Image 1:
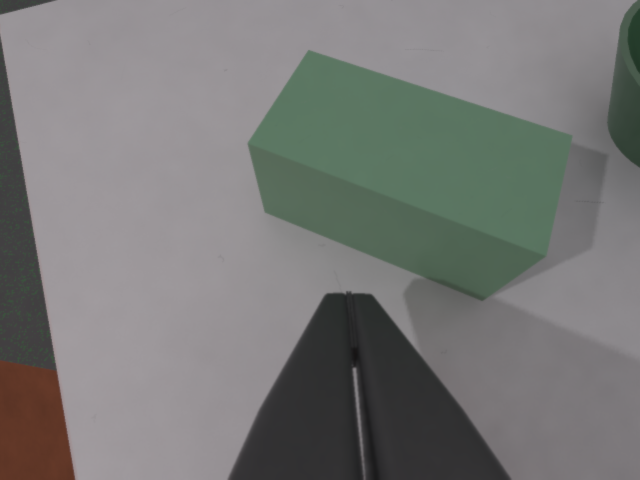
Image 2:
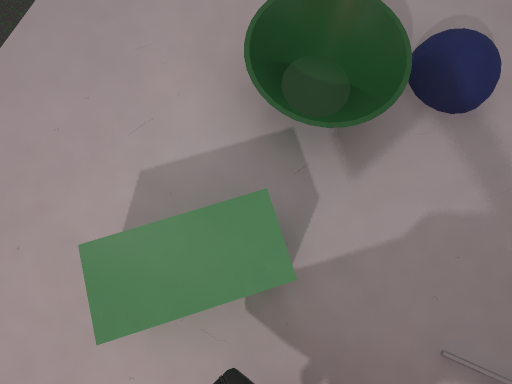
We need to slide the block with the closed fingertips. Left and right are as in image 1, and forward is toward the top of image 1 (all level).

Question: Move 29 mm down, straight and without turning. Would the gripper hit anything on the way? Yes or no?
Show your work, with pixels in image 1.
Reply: Path of the gripper's tip: [348, 300] to [342, 321]
Height above the table: 41 mm to 12 mm
Nothing is in the way.
Answer: No
